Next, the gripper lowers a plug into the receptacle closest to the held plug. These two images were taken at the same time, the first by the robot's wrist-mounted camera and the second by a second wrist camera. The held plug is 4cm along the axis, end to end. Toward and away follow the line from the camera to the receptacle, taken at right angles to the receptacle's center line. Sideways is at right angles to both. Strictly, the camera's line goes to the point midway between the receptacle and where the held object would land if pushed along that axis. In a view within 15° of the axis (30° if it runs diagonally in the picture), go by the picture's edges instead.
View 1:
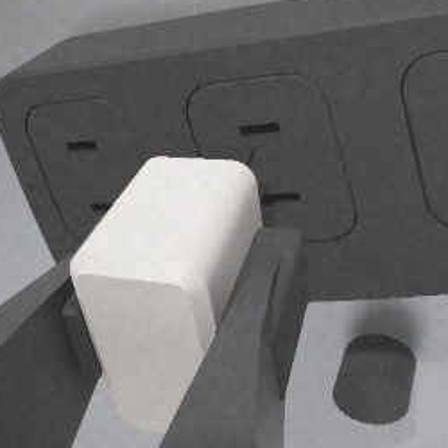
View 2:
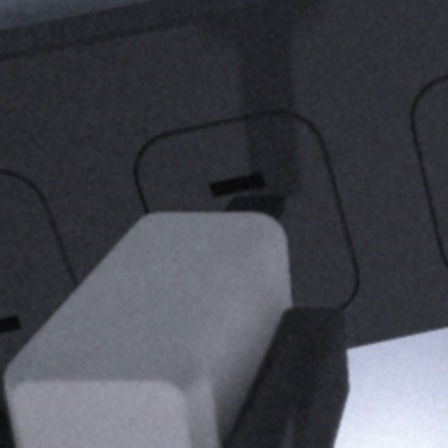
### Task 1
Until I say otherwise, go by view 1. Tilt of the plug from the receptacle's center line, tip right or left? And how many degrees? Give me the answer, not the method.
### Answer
4 degrees left
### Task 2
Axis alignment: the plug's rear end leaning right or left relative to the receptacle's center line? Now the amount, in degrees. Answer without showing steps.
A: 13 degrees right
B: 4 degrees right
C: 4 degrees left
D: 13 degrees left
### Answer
B
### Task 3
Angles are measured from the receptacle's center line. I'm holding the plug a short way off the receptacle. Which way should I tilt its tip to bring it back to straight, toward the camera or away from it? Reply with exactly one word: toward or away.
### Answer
toward
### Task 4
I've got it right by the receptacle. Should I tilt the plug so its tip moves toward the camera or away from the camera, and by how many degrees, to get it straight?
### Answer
Tip toward the camera, 4°
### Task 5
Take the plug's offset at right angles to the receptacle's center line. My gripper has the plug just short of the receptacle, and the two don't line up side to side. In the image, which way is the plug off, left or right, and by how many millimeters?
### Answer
Left, 2.3 mm
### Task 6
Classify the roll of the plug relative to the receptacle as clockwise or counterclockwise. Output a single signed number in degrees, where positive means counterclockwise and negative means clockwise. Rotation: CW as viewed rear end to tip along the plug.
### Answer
-10
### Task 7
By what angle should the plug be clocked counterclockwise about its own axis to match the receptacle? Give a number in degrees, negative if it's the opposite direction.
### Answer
10
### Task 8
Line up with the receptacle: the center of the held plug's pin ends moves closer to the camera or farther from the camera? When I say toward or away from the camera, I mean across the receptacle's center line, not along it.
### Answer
Closer
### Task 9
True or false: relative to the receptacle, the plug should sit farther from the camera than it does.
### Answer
False
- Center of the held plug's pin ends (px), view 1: (240, 185)
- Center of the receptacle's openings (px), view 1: (270, 165)
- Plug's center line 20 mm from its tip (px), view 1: (203, 259)
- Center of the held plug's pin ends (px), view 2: (265, 246)
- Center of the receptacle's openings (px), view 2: (250, 228)
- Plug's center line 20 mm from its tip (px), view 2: (209, 346)
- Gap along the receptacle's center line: 0.60 cm
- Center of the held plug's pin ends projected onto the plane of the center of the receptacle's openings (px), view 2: (273, 223)
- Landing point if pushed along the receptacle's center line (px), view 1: (252, 167)
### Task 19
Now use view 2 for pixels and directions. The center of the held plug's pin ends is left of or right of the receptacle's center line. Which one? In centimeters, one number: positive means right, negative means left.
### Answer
0.26
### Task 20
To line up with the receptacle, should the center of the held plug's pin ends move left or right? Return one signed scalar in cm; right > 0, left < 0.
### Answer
-0.26
